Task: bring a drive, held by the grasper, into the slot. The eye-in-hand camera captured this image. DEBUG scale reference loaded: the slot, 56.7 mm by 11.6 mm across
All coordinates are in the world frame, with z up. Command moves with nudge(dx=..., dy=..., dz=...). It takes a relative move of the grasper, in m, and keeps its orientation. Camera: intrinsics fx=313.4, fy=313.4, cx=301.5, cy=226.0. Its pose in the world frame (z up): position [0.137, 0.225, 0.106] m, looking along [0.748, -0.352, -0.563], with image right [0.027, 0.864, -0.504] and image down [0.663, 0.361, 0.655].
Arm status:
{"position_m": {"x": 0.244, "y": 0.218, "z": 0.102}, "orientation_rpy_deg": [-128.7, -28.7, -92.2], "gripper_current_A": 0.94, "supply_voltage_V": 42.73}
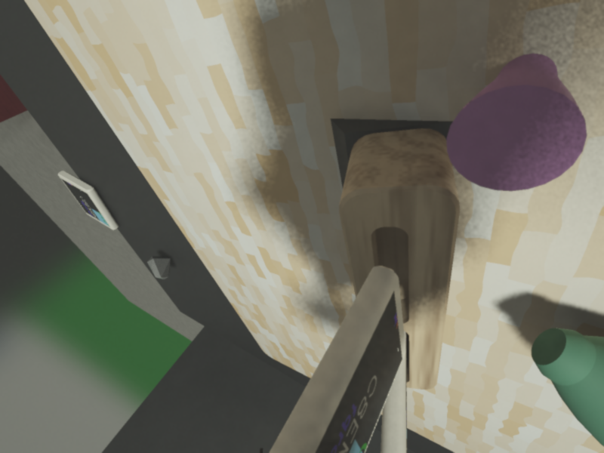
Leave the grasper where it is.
nudge(dx=0.000, dy=0.000, dz=0.000)
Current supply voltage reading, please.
42.73 V
